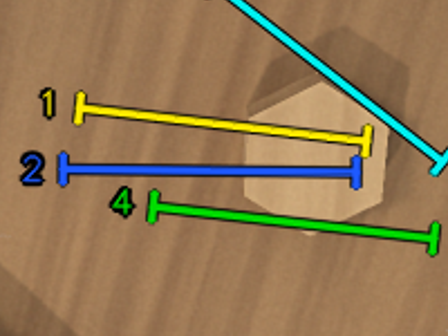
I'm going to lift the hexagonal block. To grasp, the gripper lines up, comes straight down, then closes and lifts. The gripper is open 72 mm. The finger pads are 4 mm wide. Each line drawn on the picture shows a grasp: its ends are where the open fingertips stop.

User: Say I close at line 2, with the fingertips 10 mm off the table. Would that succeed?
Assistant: No
